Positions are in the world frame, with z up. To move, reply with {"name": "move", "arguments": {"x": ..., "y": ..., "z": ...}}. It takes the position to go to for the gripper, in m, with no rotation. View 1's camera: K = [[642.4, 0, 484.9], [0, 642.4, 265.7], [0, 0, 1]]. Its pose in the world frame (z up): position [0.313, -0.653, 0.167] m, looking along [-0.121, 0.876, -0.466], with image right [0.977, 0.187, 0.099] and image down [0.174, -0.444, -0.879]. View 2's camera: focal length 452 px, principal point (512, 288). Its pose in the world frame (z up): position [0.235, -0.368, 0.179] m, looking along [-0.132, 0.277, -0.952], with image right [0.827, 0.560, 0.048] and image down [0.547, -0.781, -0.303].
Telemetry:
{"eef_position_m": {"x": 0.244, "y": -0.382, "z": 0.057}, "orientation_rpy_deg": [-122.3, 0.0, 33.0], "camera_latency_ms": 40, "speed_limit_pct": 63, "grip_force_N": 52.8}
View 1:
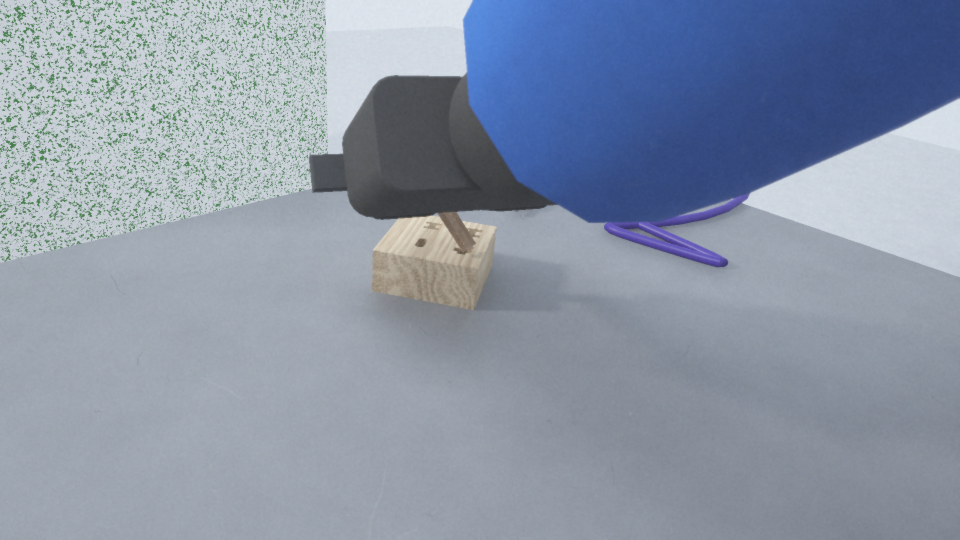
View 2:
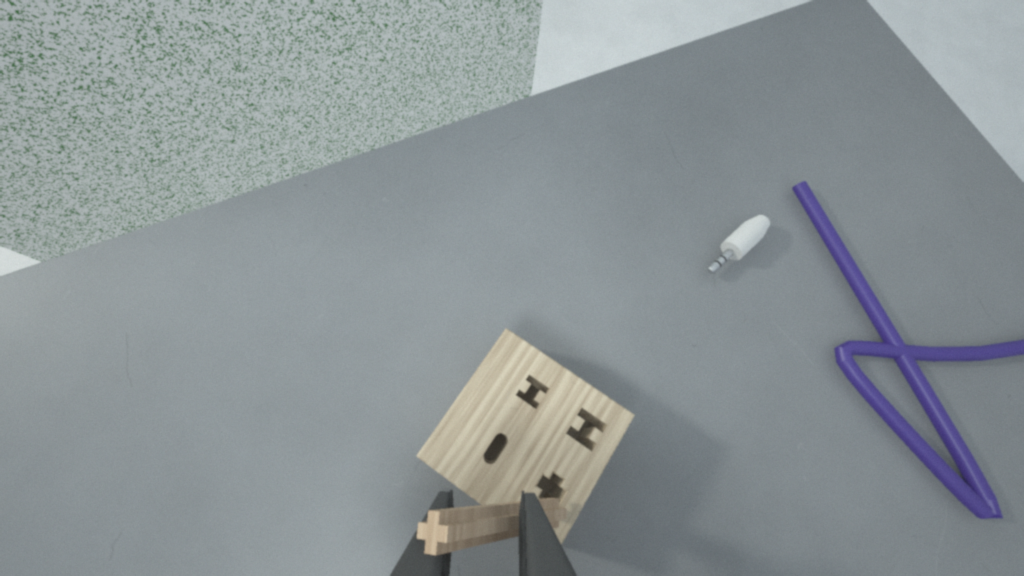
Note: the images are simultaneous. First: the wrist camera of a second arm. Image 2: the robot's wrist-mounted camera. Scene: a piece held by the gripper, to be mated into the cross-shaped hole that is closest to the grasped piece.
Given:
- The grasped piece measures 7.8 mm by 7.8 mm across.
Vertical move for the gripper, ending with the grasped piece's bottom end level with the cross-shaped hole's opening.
{"name": "move", "arguments": {"x": 0.244, "y": -0.382, "z": 0.052}}
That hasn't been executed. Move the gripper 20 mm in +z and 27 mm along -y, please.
{"name": "move", "arguments": {"x": 0.244, "y": -0.409, "z": 0.077}}
